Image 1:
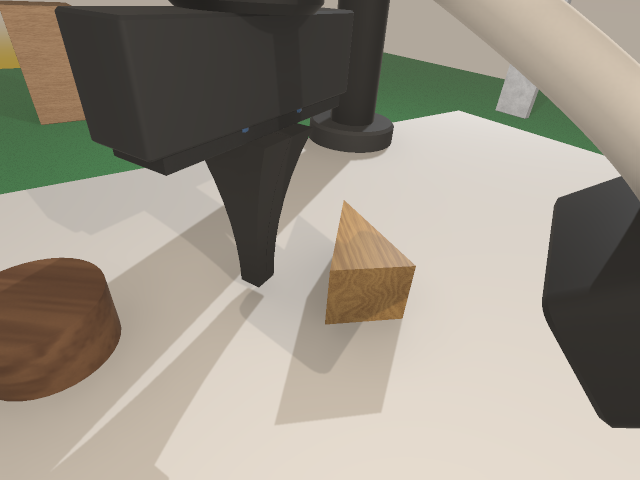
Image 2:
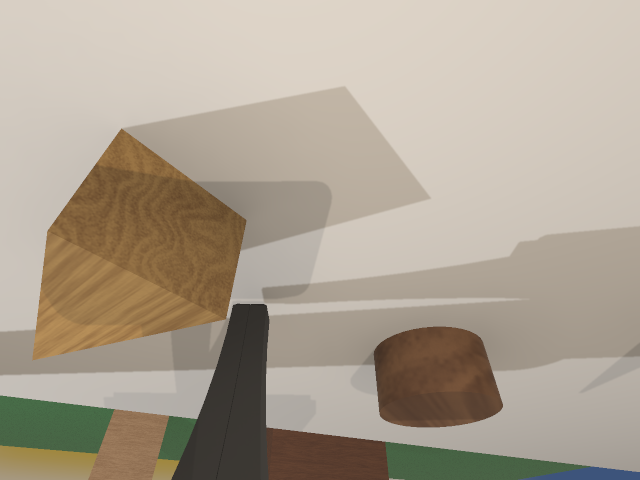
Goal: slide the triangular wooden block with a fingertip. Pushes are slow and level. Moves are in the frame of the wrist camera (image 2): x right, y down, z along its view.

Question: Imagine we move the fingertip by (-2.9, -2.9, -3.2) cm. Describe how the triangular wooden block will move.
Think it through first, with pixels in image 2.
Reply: The push goes from (252, 310) to (131, 234).
In image 2, it goes mostly left.
The center of mass is at (127, 259). Projected to the push's height, it's at (142, 228).
The push's line passes below the center of mass.
Pushing left, below the center of mass, turns it clockwise.
Answer: It slides, and turns clockwise by about 25° (seen from above).
